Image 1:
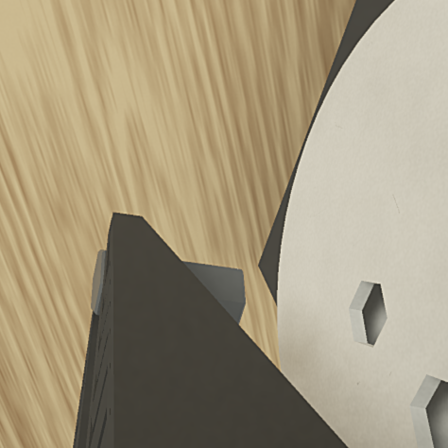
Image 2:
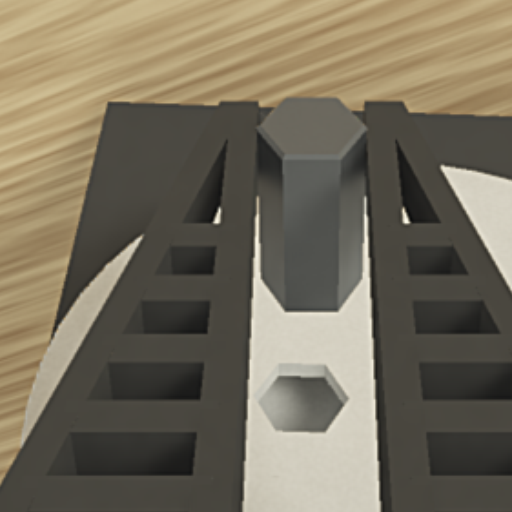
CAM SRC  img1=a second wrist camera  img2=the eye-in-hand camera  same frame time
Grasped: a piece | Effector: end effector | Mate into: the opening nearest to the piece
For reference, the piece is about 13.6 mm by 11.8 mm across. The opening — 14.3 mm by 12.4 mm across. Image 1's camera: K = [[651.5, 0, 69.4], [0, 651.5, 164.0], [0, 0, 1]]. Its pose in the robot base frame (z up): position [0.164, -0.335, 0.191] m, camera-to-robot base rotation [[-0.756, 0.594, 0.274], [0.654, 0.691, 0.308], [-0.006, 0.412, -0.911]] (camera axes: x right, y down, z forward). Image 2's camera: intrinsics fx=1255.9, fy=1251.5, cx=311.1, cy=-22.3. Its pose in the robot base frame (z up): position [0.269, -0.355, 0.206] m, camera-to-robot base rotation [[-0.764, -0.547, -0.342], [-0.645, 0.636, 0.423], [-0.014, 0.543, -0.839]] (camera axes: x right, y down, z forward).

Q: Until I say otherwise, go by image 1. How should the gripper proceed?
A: Shift the piece 1.7 mm up in the image and 3.6 mm farther from the camera. Then guide it straight in.
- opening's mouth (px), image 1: x=366, y=313
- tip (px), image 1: x=234, y=299
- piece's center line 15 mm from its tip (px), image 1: x=157, y=289
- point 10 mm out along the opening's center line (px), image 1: x=319, y=305
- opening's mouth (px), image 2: x=301, y=396
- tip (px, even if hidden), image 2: x=311, y=281
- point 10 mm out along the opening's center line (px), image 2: x=303, y=351
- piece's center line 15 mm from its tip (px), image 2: x=311, y=197
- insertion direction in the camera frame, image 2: [-0.04, 0.84, 0.54]
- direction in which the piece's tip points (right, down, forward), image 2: [0.00, 0.84, 0.54]
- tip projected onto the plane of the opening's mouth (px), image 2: x=304, y=419
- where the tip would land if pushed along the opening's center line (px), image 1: x=376, y=323
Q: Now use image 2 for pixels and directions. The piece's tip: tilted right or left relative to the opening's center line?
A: right
